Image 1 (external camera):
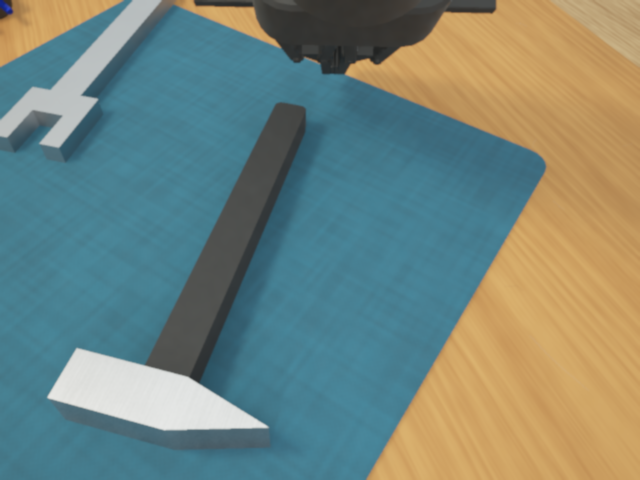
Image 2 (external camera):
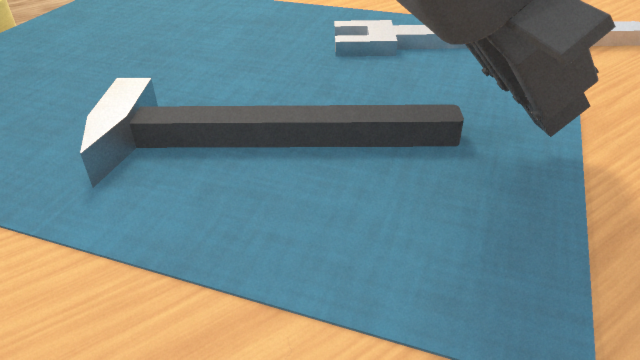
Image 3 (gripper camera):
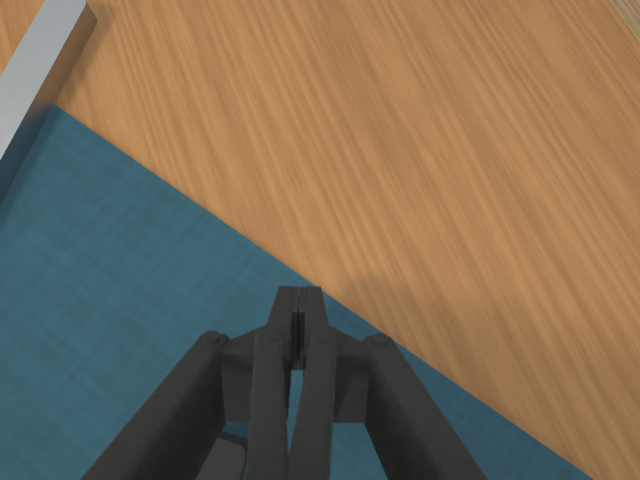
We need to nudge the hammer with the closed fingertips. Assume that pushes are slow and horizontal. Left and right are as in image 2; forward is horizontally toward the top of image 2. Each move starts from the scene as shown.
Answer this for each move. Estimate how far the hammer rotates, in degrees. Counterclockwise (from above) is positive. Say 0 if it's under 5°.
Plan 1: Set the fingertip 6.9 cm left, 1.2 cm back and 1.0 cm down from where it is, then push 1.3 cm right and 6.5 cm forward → 19
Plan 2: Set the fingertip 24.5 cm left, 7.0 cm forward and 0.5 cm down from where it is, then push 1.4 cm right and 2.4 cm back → 0
